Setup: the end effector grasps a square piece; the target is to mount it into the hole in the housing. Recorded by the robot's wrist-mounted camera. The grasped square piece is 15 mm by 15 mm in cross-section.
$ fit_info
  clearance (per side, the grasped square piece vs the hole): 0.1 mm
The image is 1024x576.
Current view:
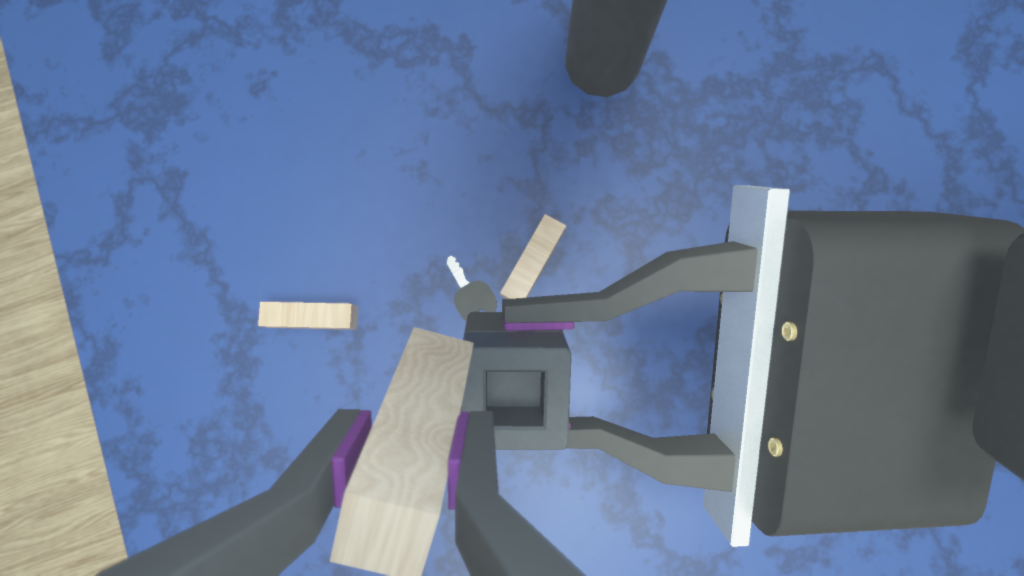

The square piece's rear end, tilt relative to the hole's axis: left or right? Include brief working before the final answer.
Tip at (437, 360)
50 mm back along its center line: (392, 508)
If it were straight, that would be at (406, 463)
The difference has a component of 12.2 px left
At about 6.02 px/mm, that's 12.2 / 6.02 = 2.0 mm
Its rear end leans asin(2.0 / 50) = 2° that way, so its tip points right
Answer: Left
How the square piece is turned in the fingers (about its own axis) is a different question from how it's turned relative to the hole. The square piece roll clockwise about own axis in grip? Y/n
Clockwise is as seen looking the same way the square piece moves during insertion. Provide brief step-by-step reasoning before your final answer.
Across its tip, its midline runs from (407, 353) to (466, 368)
Square in the fingers, that would run from (407, 359) to (467, 361)
So it's rolled about 15° clockwise
Answer: Yes
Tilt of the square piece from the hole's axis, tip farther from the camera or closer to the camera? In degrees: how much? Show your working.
If it were straight, the square piece would be seen about 20° from end-on
It's seen about 31° from end-on
Its rear end leans 31 - 20 = 11° farther from the camera, so its tip points closer to the camera
Answer: 11° closer
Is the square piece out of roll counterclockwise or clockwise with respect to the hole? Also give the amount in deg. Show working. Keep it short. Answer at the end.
Across its tip, its midline runs from (407, 353) to (466, 368)
Matched to the hole, that would run from (407, 359) to (467, 361)
So it's rolled about 15° clockwise
Answer: 15° clockwise
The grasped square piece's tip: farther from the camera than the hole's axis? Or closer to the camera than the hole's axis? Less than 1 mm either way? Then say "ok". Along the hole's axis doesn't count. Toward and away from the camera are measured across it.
Closer
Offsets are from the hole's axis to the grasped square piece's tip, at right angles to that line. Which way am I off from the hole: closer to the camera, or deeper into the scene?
Closer to the camera.
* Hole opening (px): (515, 400)
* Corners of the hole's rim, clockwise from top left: (486, 372), (545, 373), (543, 427), (485, 427)
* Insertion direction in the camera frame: [-0.03, -0.22, 0.98]
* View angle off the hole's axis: 23°
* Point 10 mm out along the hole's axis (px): (516, 417)
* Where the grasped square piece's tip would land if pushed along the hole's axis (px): (438, 355)
